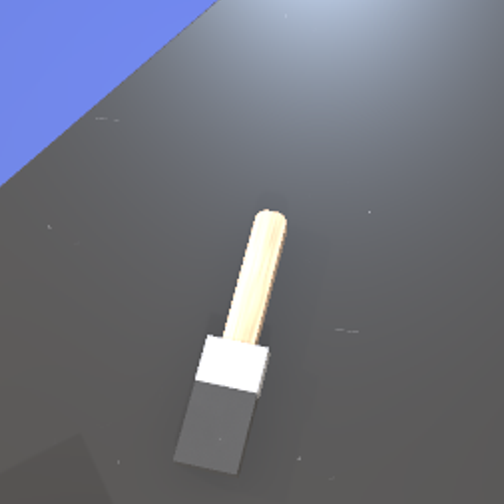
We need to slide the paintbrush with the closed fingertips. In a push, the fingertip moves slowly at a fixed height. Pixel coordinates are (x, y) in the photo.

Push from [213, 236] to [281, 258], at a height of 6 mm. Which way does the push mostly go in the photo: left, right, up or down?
right

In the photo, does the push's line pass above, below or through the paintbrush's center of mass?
Above it

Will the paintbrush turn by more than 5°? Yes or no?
Yes
